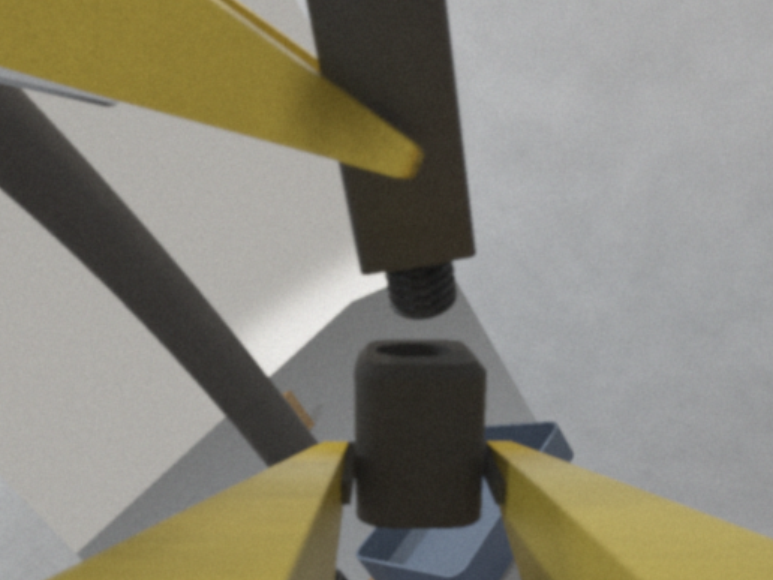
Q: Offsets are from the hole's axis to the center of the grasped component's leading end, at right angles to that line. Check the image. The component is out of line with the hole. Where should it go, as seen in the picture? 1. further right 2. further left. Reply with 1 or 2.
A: 2

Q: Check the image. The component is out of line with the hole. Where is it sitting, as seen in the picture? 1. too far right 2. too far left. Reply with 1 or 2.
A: 1

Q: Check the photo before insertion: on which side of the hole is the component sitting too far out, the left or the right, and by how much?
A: The right, 2 mm

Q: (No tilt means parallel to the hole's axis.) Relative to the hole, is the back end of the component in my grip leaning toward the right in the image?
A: No

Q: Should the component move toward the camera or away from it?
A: toward

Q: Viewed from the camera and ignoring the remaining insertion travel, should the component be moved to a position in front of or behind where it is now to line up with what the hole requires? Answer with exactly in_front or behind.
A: in_front

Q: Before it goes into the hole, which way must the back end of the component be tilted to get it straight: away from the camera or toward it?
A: The back end must be tilted 29° away from the camera.

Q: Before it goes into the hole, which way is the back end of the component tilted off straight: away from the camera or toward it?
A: The back end is tilted 29° toward the camera.

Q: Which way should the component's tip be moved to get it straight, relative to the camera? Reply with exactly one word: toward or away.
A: toward
